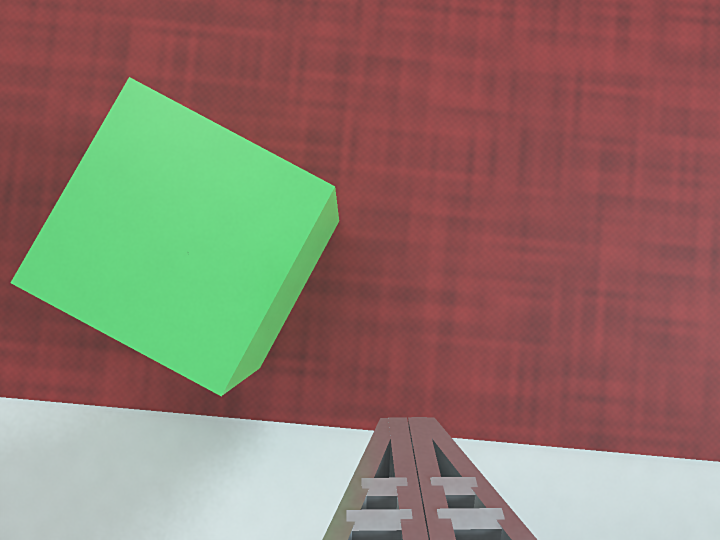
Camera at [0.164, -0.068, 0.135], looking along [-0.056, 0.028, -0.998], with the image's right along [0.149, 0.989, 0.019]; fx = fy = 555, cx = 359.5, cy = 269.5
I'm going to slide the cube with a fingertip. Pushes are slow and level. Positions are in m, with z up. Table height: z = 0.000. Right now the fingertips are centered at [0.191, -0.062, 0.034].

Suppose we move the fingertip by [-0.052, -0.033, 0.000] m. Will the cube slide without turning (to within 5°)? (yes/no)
no
